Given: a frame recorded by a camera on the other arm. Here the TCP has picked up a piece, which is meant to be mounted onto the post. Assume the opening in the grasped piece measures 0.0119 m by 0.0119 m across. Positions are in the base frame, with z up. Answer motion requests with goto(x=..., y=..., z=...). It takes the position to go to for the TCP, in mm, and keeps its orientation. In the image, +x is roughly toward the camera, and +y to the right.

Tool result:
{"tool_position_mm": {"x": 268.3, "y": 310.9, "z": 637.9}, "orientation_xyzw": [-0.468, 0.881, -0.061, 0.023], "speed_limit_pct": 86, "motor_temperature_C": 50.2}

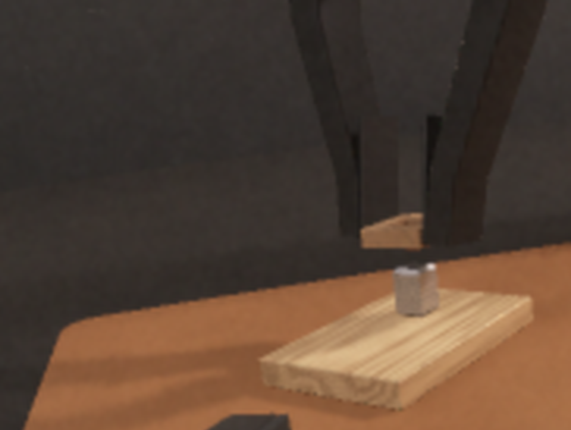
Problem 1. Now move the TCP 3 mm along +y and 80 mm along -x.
goto(x=188.3, y=313.9, z=637.9)
